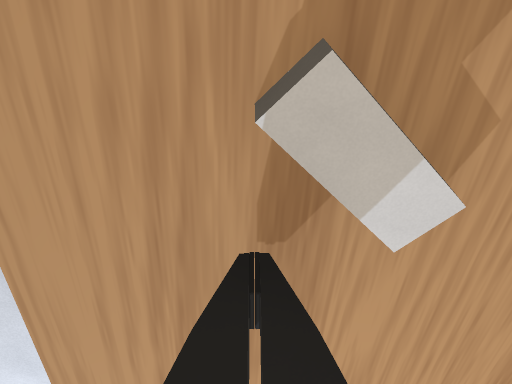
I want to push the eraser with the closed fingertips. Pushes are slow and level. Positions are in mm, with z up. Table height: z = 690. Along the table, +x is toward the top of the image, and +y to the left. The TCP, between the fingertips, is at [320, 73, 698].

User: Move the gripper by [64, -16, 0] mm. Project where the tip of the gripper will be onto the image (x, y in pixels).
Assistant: [321, 67]

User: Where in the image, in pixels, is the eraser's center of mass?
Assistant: [362, 156]

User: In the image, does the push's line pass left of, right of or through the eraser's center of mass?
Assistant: Left of it

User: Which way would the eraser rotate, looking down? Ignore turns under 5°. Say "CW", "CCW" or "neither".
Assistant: CW

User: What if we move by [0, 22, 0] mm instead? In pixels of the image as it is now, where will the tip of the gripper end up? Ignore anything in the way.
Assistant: [188, 269]

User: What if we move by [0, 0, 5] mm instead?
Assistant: [254, 280]
